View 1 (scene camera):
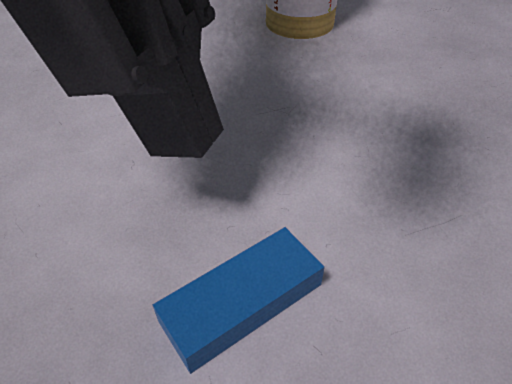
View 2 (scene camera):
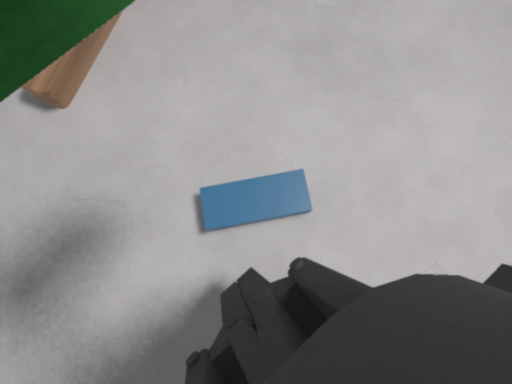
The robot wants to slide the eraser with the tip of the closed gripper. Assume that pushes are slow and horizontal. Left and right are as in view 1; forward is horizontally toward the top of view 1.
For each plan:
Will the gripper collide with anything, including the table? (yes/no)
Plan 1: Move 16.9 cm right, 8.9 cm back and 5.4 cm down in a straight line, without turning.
yes
